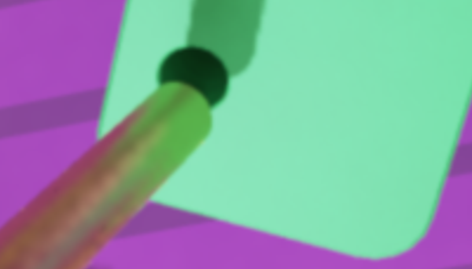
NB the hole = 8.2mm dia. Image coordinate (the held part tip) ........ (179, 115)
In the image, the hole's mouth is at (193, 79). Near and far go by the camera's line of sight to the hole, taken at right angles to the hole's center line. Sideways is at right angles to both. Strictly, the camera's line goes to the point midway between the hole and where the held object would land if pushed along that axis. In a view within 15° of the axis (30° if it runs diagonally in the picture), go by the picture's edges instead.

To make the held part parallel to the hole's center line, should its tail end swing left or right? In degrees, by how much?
right, 10°

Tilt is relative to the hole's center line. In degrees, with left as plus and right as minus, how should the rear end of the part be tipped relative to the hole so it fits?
-10°
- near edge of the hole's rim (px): (208, 51)
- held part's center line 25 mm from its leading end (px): (53, 237)

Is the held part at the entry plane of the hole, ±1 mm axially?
no
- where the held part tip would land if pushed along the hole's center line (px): (198, 81)
